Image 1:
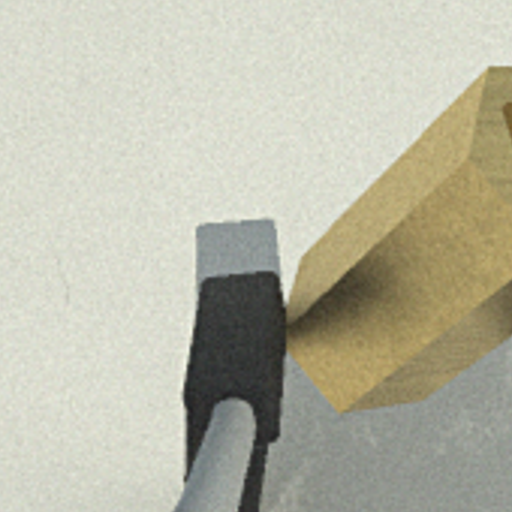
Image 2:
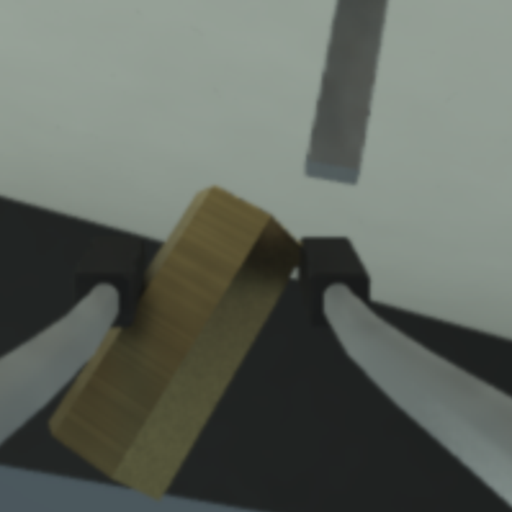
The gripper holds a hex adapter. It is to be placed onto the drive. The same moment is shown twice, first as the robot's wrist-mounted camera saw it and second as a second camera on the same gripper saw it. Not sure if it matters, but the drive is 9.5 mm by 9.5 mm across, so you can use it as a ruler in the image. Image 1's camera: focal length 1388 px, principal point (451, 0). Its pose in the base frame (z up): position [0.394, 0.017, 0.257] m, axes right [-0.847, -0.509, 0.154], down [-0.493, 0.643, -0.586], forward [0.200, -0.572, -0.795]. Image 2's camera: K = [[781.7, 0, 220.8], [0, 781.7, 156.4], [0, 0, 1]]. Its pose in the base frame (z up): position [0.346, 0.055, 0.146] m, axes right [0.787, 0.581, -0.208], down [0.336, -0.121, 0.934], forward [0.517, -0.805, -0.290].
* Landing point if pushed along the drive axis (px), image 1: (347, 380)
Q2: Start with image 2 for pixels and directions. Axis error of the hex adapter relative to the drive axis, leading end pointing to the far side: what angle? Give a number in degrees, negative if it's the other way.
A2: 2
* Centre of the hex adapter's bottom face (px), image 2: (251, 218)
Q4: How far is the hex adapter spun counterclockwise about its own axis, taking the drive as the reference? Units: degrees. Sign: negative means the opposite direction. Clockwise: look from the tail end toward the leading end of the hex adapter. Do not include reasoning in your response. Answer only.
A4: 8
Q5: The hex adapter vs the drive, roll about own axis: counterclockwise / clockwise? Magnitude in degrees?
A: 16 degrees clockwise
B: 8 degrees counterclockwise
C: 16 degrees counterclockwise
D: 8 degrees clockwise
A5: B
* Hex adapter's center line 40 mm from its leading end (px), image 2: (103, 458)
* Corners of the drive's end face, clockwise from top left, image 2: (305, 160), (361, 169), (356, 185), (304, 176)
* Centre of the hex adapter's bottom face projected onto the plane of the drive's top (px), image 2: (269, 130)
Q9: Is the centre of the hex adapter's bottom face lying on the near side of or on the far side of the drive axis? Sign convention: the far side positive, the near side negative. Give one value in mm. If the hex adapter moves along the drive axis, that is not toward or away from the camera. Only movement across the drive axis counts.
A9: -16
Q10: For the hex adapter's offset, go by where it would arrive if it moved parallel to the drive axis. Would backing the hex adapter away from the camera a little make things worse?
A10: No
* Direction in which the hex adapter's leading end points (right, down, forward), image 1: [-0.47, 0.53, 0.70]
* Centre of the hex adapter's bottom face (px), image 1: (360, 329)
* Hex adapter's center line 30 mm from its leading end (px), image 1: (502, 206)
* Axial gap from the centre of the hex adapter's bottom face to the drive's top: 15 mm
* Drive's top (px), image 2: (331, 173)
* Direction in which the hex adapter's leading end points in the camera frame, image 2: [0.52, -0.81, 0.27]
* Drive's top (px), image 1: (238, 257)
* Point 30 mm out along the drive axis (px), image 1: (248, 126)
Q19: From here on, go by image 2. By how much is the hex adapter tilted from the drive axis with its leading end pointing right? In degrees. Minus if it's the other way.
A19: 19
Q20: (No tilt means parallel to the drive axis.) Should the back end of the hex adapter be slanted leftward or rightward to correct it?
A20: It should be slanted rightward.
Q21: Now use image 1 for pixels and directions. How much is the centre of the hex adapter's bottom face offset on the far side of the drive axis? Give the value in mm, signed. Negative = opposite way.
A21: -13
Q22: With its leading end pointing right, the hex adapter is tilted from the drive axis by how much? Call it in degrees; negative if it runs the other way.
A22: -19
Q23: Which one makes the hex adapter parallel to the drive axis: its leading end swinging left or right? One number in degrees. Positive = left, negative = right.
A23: -19
